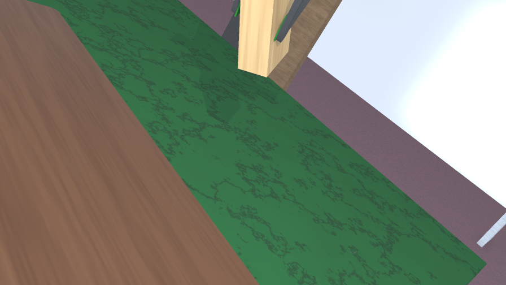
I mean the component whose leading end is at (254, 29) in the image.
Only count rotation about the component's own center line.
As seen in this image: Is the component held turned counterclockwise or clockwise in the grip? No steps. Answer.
Counterclockwise

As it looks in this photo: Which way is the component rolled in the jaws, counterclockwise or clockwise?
Counterclockwise

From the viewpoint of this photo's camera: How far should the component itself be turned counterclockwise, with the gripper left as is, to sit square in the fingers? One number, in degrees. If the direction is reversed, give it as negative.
-19
